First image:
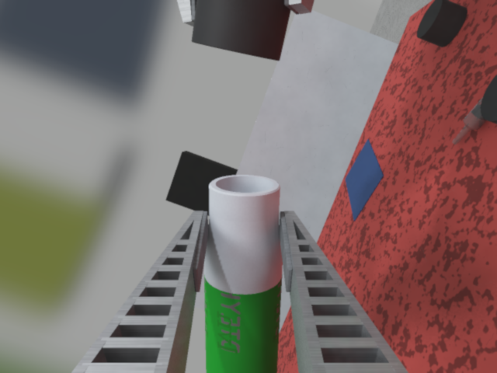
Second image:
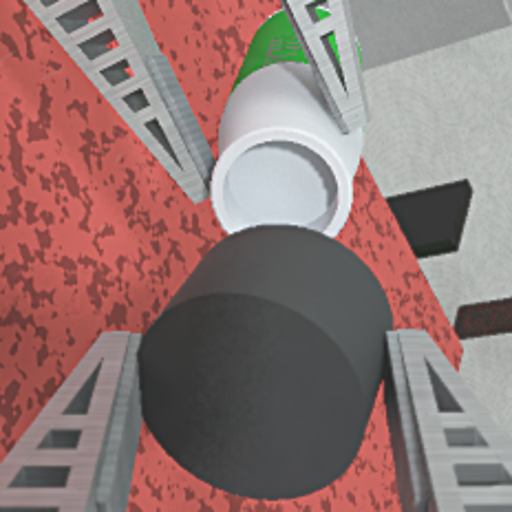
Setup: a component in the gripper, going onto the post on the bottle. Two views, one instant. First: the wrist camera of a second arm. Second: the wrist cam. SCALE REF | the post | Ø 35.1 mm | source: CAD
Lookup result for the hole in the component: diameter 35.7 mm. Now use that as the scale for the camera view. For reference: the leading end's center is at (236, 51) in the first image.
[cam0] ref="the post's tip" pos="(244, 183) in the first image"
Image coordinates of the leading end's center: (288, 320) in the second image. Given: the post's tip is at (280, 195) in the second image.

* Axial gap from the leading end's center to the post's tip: 61.2 mm
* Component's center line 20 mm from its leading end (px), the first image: (244, 2)
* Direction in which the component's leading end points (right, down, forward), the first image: [-0.20, 0.91, 0.36]
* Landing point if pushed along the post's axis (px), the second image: (303, 197)
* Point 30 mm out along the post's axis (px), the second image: (271, 247)
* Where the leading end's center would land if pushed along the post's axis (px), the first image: (234, 181)
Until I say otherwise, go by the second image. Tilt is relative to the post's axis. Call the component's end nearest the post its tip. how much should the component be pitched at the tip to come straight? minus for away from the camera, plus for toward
-2°
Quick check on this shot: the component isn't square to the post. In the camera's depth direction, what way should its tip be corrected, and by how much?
Away from the camera, 2°
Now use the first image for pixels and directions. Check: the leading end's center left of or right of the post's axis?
Left
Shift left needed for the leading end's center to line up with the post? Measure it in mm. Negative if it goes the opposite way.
-4.9
